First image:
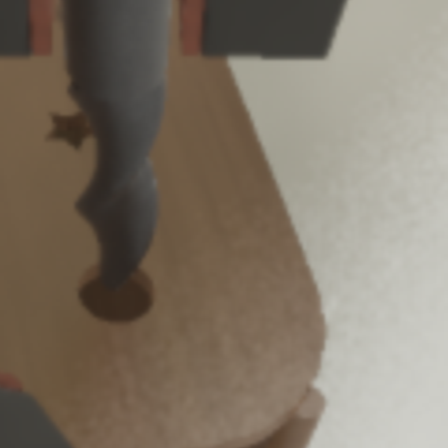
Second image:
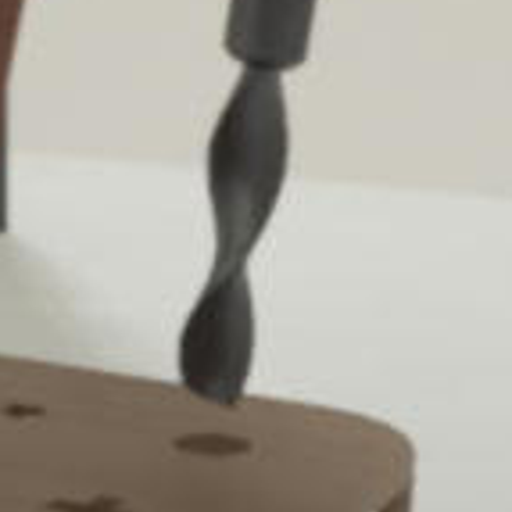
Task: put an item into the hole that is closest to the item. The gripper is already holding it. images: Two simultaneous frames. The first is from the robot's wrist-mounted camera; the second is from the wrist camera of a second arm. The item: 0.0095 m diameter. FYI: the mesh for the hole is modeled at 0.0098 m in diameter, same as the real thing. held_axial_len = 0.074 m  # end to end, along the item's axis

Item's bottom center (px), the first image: (116, 255)
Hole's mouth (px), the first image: (116, 291)
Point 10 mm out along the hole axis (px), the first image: (124, 241)
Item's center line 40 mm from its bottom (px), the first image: (116, 69)
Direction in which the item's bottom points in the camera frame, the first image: [0.00, 0.45, 0.90]
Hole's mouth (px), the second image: (212, 444)
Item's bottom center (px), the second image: (208, 391)
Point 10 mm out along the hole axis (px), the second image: (215, 366)
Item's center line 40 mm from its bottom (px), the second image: (261, 69)
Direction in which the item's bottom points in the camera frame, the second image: [-0.18, 0.90, 0.39]
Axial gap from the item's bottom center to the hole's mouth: 6.9 mm
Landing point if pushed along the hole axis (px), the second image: (206, 444)
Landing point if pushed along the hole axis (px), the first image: (111, 288)
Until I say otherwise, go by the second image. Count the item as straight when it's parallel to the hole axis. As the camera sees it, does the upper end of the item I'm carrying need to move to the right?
No
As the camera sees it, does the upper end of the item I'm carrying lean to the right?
Yes
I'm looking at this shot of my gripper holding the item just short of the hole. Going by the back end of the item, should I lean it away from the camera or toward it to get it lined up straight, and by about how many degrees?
Away from the camera, 11.7°
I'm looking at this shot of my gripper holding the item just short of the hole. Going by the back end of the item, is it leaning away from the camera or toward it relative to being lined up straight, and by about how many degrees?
Toward the camera, 11.7°
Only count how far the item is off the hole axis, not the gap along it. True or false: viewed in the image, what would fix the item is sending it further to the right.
True
